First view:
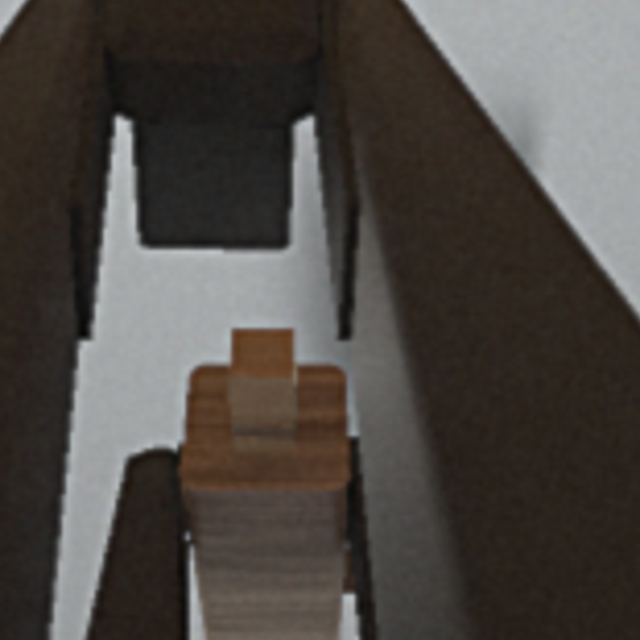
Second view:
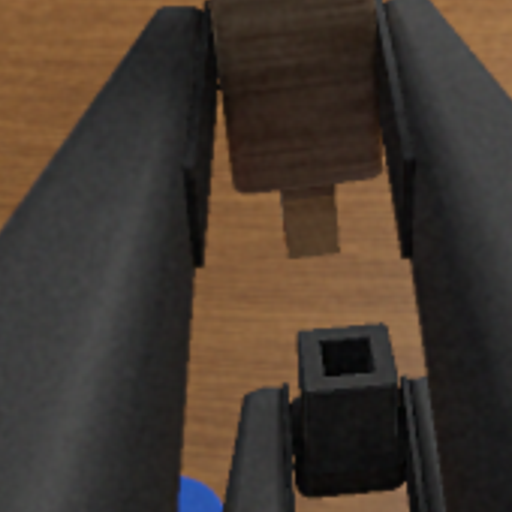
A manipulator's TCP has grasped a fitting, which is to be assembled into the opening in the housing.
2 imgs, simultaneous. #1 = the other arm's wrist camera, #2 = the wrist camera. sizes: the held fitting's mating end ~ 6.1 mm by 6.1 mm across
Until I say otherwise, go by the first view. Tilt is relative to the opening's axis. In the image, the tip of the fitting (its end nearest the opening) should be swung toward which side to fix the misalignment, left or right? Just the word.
right

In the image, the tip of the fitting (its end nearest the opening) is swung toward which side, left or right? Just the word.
left

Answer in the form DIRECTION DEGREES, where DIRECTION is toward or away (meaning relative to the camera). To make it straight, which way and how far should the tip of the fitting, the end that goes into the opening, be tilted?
away 2

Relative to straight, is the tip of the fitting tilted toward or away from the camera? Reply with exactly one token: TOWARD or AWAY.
TOWARD

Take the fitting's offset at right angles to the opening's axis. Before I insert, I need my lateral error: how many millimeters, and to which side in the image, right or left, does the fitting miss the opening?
4 mm, right

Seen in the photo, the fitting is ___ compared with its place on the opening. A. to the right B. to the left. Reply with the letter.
A

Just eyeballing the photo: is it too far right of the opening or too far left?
It's too far right.
